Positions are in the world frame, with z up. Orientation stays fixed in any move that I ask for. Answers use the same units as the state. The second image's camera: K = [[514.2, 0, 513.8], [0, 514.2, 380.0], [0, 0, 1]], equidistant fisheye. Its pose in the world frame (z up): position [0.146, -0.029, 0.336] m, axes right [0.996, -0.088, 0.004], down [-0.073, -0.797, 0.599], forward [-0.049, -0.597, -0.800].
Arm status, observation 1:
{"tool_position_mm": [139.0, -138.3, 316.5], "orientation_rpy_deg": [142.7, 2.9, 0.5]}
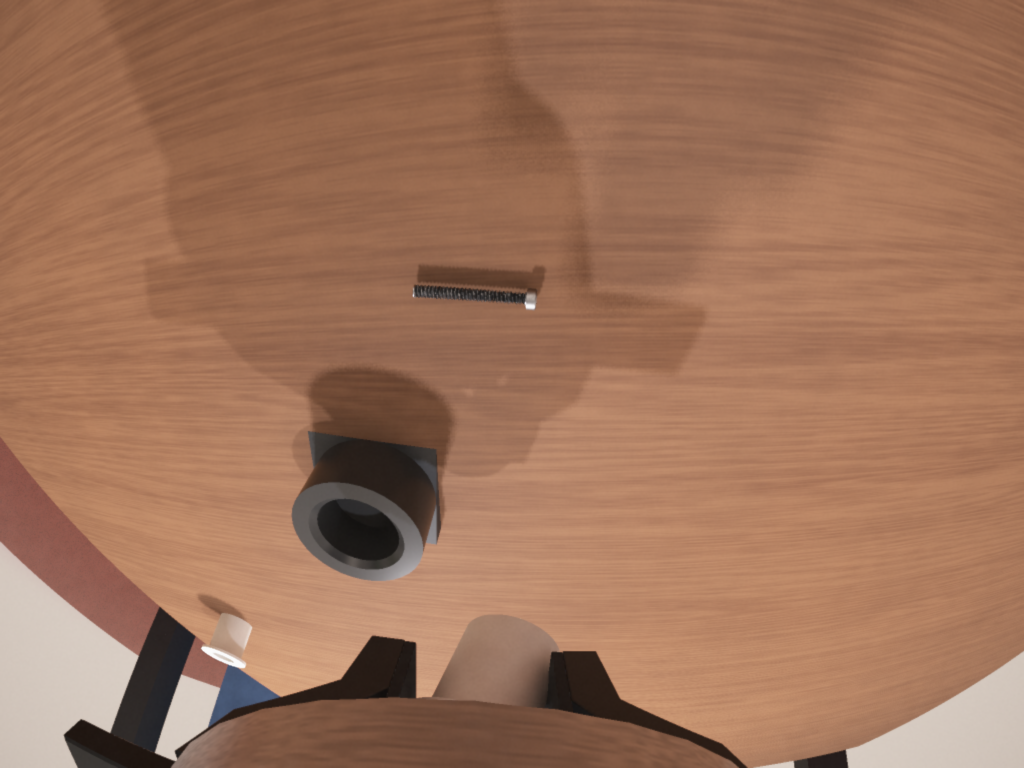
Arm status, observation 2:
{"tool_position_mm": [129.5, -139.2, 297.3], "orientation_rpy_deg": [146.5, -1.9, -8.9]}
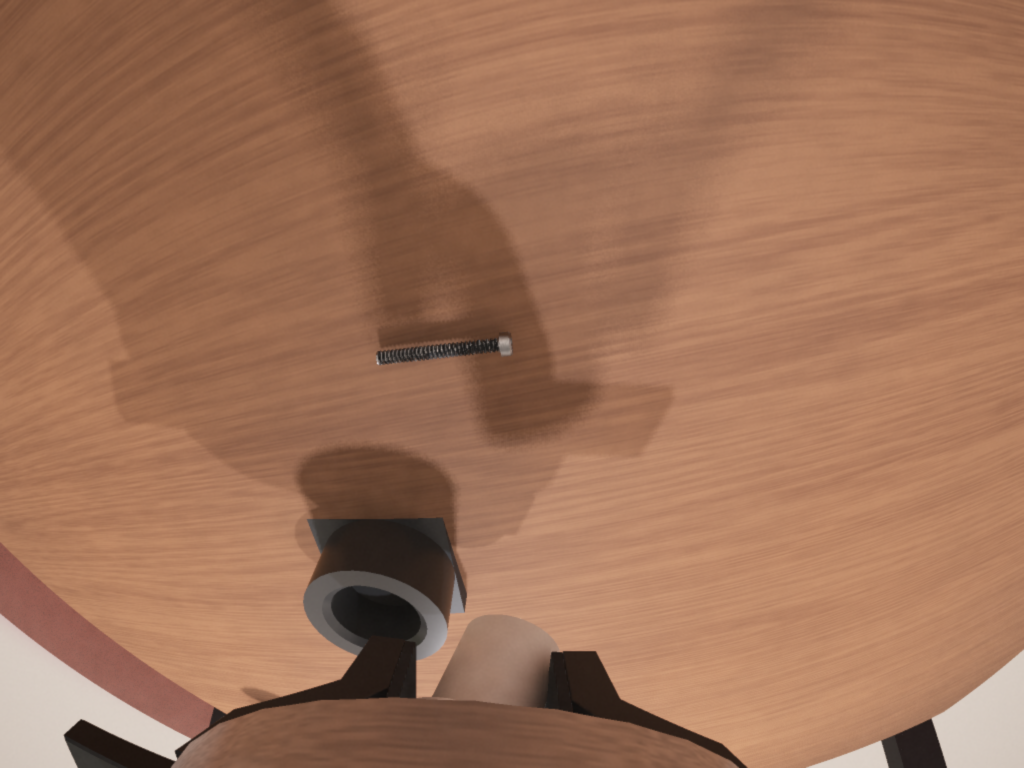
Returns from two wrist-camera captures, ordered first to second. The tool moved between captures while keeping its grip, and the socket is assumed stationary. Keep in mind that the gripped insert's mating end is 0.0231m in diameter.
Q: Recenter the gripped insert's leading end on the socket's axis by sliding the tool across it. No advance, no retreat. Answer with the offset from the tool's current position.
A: [-37.8, -5.2, 1.1]
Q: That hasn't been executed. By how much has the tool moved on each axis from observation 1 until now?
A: [-9.5, -0.9, -19.2]
